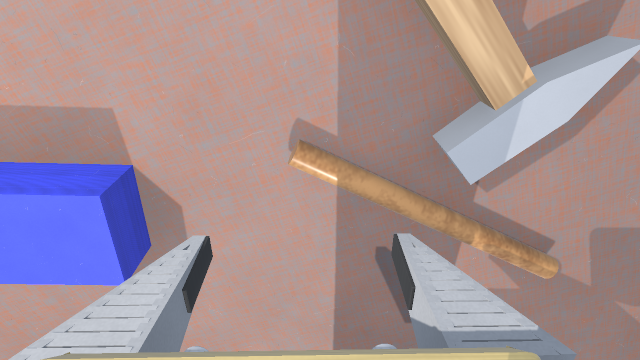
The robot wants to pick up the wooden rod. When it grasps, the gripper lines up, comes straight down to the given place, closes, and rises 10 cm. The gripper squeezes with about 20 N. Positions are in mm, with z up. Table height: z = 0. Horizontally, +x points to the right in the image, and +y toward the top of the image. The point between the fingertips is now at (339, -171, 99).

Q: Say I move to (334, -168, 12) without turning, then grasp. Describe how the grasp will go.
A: It slips out as the fingers close.
